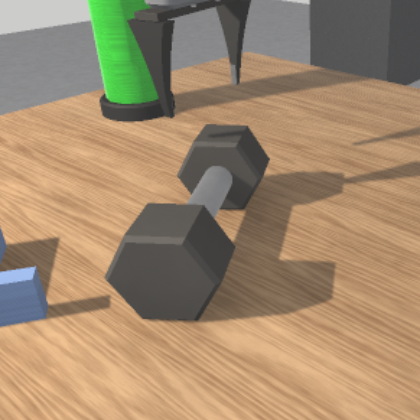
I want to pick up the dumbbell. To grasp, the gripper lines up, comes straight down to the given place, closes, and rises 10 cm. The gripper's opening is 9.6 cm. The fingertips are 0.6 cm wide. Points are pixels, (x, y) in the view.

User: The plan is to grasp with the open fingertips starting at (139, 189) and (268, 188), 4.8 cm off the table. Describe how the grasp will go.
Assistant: The fingers miss it, and close on air.
